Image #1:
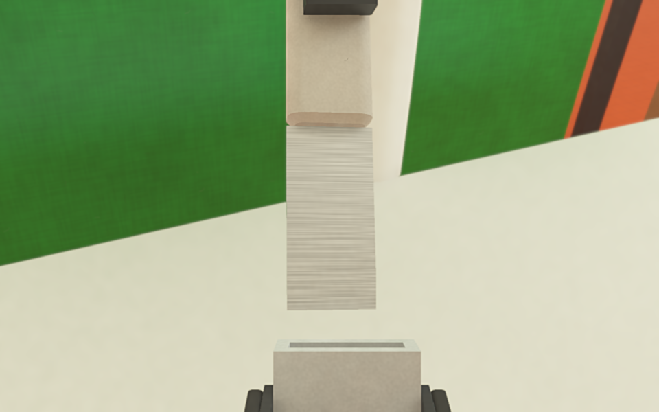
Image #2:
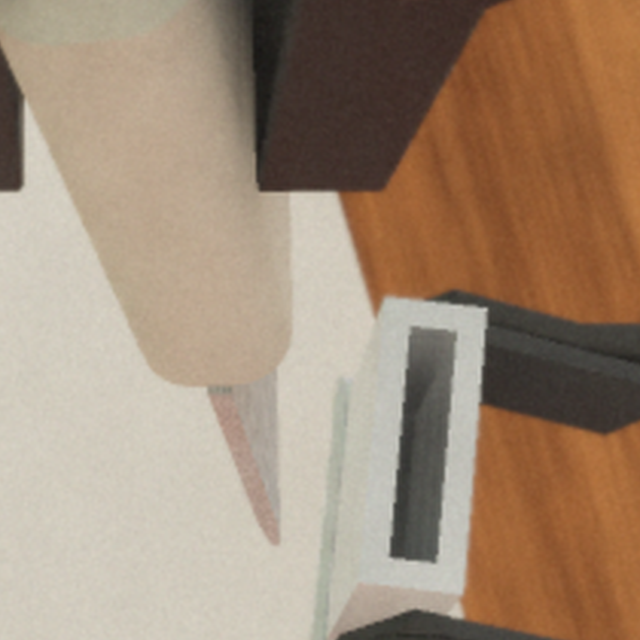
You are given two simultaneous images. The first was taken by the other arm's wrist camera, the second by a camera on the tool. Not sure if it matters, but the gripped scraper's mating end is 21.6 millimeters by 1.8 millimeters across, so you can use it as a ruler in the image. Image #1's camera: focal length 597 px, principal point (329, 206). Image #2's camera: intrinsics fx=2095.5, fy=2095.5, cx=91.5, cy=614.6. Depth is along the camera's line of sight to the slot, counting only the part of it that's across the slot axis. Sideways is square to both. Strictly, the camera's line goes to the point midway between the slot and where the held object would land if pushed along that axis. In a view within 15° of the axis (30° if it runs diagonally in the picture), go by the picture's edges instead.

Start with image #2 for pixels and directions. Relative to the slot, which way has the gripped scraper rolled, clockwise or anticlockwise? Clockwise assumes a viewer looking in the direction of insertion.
anticlockwise

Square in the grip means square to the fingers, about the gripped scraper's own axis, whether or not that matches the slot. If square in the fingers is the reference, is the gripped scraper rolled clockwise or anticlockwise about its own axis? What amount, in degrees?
0°

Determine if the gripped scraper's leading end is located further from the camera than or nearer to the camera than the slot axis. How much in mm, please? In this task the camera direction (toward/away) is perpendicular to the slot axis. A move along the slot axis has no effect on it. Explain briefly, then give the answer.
Image #2: leading end at (274, 440), slot at (423, 443)
Image #1: leading end at (331, 309), slot at (346, 345)
Let g be the gap along the axis, d the offset away from image #2's camera, and s the offset to the right in image #2
s ≈ -13.8 mm
In image #2 it looks -6.4 mm out along the axis: 0.34 g + 0.94 d + 0.09 s = -6.4
In image #1 it looks 8.2 mm out along the axis: 0.97 g - 0.06 d - 0.23 s = 8.2
Solving: g = 4.7 mm, d = -7.2 mm
Answer: 7.2 mm nearer

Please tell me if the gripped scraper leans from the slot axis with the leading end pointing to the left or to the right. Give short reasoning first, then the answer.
Leading end at (274, 440)
50 mm back along its center line: (210, 238)
If it were straight, that would be at (333, 239)
The difference has a component of 114.7 px to the left
At about 13.26 px/mm, that's 114.7 / 13.26 = 8.7 mm
Its back end leans asin(8.7 / 50) = 10° that way, so its leading end points to the right
Answer: right

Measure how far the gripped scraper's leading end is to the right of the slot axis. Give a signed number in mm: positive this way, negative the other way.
-13.8

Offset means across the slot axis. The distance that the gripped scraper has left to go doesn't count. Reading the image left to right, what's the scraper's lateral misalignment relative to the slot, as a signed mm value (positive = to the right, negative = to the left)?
-13.8 mm

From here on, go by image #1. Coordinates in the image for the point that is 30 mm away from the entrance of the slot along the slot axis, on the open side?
(346, 204)

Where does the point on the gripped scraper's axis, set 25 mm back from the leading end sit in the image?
(330, 206)

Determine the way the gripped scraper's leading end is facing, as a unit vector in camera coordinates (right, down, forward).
[0.01, 0.98, -0.18]

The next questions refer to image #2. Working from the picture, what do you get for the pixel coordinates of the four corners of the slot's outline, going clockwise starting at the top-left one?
(410, 325), (457, 331), (437, 563), (388, 558)

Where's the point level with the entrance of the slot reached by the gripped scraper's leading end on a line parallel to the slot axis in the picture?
(269, 454)

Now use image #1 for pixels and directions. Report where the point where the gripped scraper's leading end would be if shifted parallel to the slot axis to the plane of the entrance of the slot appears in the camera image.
(331, 329)
